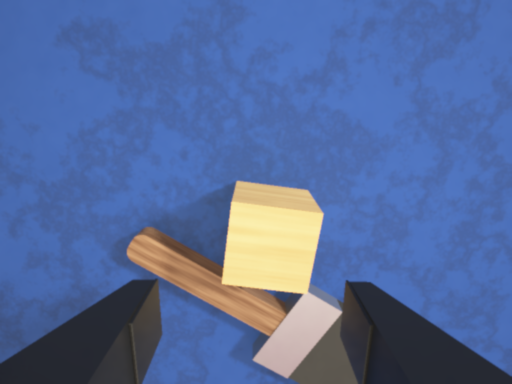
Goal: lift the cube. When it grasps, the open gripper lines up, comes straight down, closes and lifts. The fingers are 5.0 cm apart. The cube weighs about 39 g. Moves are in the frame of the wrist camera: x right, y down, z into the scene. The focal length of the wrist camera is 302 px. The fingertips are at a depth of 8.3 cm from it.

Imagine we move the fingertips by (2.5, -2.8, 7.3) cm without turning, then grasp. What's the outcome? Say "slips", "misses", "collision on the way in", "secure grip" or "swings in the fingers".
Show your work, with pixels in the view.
Open fingertips: (253, 198) and (350, 199)
Their height above the table: 1.6 cm
Way in: a finger hits the cube at (253, 204).
Answer: collision on the way in

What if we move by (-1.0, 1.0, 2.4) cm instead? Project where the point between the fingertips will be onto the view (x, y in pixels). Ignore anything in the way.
(224, 310)

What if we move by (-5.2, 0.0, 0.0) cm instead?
(63, 309)

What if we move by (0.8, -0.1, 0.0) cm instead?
(282, 305)

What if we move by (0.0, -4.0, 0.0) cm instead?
(251, 160)

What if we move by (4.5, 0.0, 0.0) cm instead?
(416, 307)

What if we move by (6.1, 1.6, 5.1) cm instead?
(389, 299)

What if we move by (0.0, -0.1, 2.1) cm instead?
(252, 280)
